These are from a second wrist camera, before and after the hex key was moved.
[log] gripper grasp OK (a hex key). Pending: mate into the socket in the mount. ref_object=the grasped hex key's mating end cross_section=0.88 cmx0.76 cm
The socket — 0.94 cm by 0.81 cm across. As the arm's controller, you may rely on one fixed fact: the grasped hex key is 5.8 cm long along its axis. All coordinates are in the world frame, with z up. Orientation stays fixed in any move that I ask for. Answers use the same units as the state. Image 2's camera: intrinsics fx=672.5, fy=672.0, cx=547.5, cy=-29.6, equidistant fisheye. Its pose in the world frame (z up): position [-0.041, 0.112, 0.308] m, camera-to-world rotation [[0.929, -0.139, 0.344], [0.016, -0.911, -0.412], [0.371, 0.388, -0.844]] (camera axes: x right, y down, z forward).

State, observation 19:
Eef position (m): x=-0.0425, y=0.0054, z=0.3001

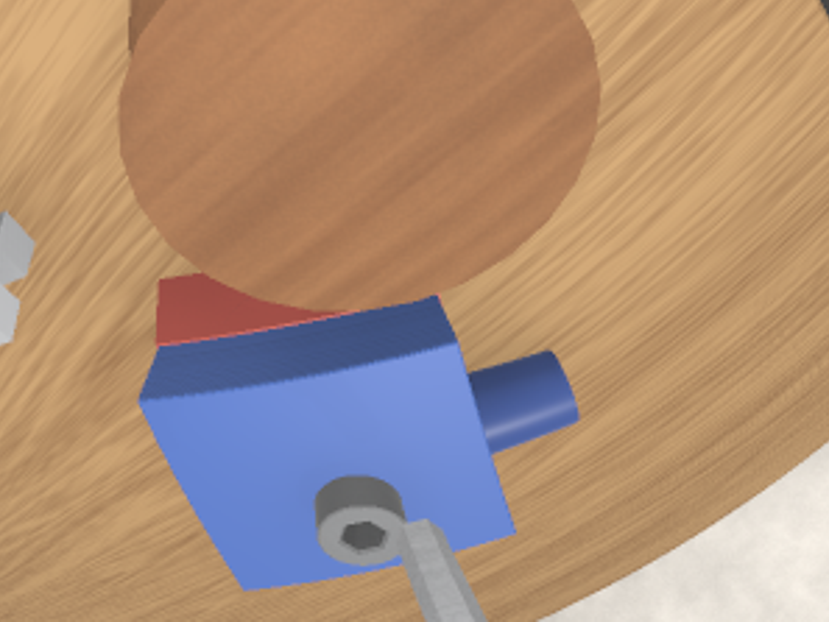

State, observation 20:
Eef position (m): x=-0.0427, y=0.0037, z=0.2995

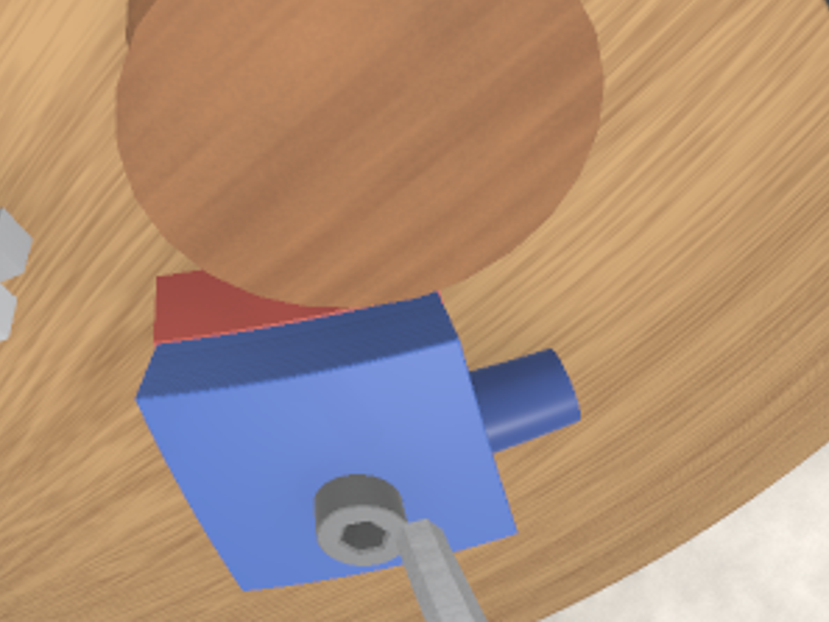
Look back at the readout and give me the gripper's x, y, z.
x=-0.0427, y=0.0037, z=0.2995
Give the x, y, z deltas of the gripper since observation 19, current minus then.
x=-0.0002, y=-0.0017, z=-0.0006
